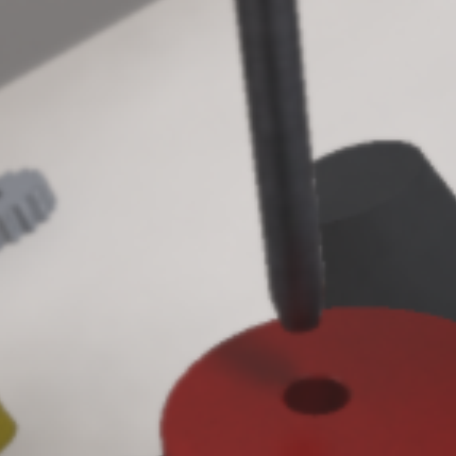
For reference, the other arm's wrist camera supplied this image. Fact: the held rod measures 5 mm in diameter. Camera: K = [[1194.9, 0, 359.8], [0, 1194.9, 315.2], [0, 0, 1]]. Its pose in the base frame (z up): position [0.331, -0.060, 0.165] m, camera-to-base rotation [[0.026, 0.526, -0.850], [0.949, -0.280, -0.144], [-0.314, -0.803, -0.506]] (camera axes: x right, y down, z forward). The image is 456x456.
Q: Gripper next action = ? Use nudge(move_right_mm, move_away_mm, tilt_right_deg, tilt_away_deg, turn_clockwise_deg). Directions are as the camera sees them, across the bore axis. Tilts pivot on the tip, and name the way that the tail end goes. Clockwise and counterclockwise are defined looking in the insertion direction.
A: nudge(1.2, -0.9, 4, -5, 0)
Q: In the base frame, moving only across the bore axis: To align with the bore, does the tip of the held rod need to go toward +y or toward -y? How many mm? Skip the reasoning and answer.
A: 1 mm +y
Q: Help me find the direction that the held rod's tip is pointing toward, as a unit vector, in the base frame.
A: [0.09, -0.24, -0.97]
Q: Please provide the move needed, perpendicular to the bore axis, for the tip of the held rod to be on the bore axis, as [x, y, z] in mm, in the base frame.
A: [0.9, 1.2, -0.4]
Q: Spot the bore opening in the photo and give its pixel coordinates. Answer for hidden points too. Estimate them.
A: (316, 393)
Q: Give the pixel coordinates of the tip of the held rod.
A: (300, 324)
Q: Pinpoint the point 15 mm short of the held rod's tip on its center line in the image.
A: (283, 164)
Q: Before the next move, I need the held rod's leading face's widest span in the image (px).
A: 38
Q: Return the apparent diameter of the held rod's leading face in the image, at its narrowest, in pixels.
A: 17
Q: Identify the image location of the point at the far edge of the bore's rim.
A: (315, 374)
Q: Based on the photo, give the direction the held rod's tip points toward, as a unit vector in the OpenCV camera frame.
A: [0.07, 0.89, 0.45]
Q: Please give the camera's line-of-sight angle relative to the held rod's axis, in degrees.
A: 63
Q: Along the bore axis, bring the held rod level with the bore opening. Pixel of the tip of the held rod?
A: (302, 388)
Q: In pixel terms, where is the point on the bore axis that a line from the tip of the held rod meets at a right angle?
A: (314, 329)
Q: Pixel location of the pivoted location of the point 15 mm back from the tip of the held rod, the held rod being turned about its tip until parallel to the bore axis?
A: (296, 170)
